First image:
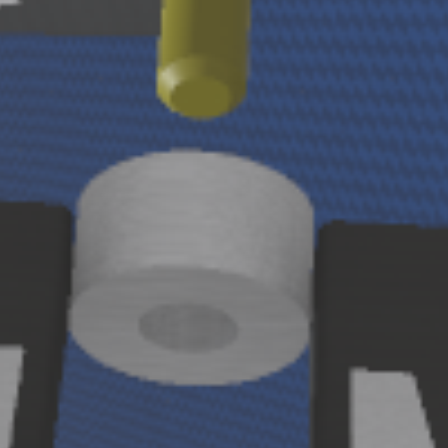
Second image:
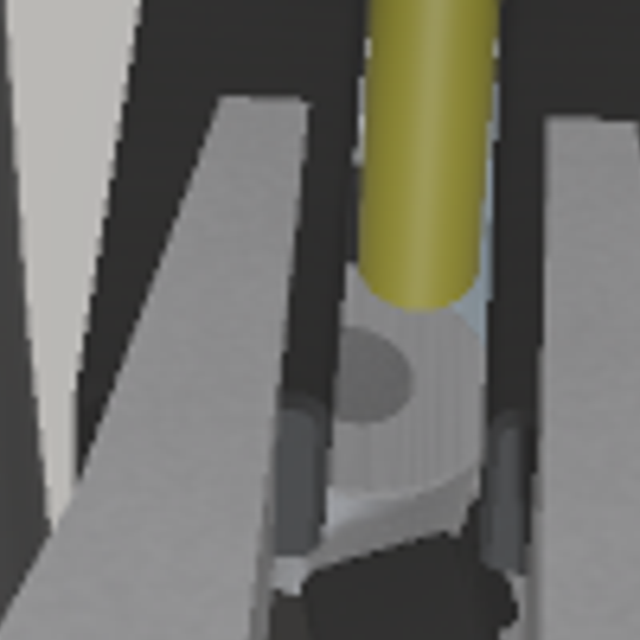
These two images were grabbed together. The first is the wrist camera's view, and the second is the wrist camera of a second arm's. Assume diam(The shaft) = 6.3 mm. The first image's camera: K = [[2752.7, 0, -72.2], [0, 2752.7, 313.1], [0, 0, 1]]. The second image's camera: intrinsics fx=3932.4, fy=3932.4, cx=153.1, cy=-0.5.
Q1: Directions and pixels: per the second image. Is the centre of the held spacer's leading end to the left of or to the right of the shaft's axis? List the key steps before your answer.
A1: Leading end at (351, 374), shaft at (417, 275)
Gap along the axis ≈ 7.8 mm
Pushed straight on, it lands at (355, 281)
Its miss has a component of 61.6 px to the left
Scale that way ≈ 19.22 px/mm
Offset = 61.6 / 19.22 = 3.2 mm
Answer: Left

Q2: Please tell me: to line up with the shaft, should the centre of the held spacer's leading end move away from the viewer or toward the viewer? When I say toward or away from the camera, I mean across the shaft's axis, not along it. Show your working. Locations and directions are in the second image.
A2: The second image: leading end at (351, 374), shaft at (417, 275)
The first image: leading end at (195, 212), shaft at (201, 98)
Let g be the gap along the axis, d the offset away from the second image's camera, and s the offset to the right in the second image
s ≈ -3.2 mm
In the second image it looks 5.5 mm out along the axis: 0.64 g - 0.77 d - 0.01 s = 5.5
In the first image it looks 0.1 mm across the axis (right is positive): 0.97 d - 0.24 s = 0.1
Solving: g = 7.7 mm, d = -0.7 mm
Answer: Away

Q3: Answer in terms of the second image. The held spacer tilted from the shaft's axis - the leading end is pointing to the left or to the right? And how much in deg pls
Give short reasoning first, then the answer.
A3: Leading end at (351, 374)
10 mm back along its center line: (318, 488)
If it were straight, that would be at (346, 486)
The difference has a component of 27.8 px to the left
At about 18.09 px/mm, that's 27.8 / 18.09 = 1.5 mm
Its back end leans asin(1.5 / 10) = 9° that way, so its leading end points to the right
Answer: Right, 9°
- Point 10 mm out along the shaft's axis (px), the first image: (194, 205)
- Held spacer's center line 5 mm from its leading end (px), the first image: (191, 274)
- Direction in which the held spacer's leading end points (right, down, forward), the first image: [0.10, -0.87, 0.49]
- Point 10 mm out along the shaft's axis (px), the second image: (410, 393)
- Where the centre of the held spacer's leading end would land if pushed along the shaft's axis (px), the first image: (200, 130)
